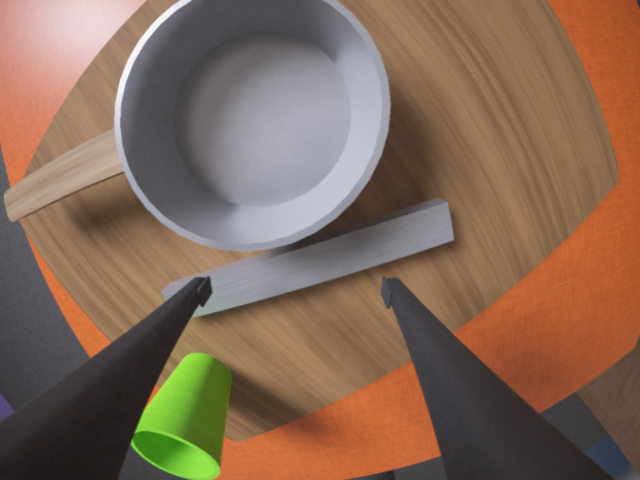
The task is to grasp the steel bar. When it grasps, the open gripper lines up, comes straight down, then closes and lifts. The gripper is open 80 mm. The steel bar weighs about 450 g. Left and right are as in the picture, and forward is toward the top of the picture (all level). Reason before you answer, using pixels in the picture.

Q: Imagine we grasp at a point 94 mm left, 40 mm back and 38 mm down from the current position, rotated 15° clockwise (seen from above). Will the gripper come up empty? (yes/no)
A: Open fingertips: (120, 292) and (219, 325)
Their height above the table: 6 mm
Way in: clear.
The fingers overlap it by 8 mm from their tips.
They only catch its edge, so the first finger pushes it aside.
Answer: yes
